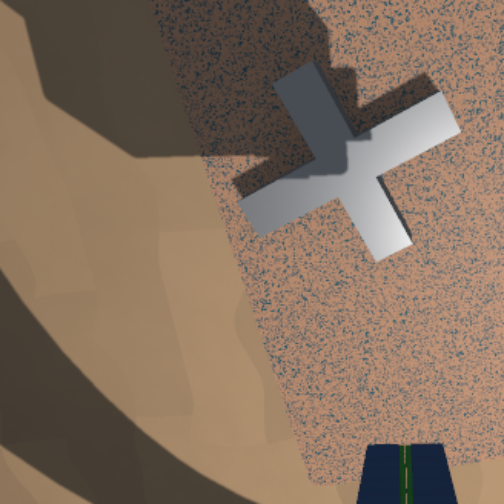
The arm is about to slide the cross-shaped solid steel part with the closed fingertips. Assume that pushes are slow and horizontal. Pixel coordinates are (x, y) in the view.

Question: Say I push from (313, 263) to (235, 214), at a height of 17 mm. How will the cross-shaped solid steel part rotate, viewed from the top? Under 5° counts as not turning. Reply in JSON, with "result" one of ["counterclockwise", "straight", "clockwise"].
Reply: {"result": "clockwise"}
